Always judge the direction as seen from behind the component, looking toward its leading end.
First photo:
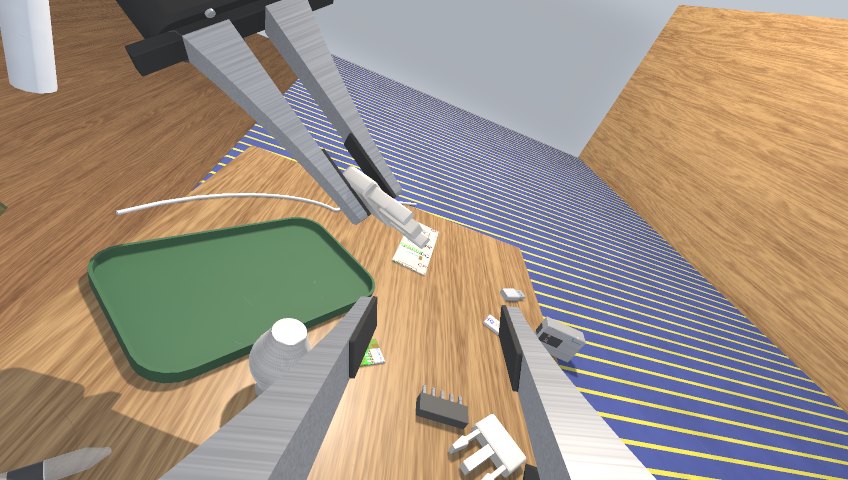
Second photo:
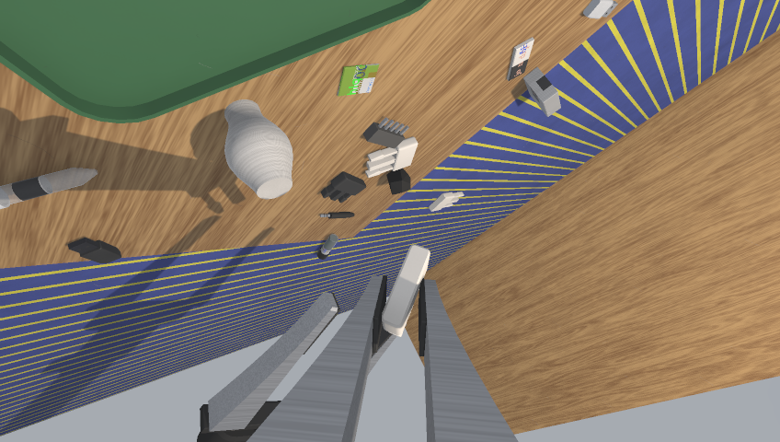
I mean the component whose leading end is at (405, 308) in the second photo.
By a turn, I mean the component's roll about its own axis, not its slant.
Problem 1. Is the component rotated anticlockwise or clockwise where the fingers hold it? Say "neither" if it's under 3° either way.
Clockwise

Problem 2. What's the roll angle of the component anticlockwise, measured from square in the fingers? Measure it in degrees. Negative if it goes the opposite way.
-18.1
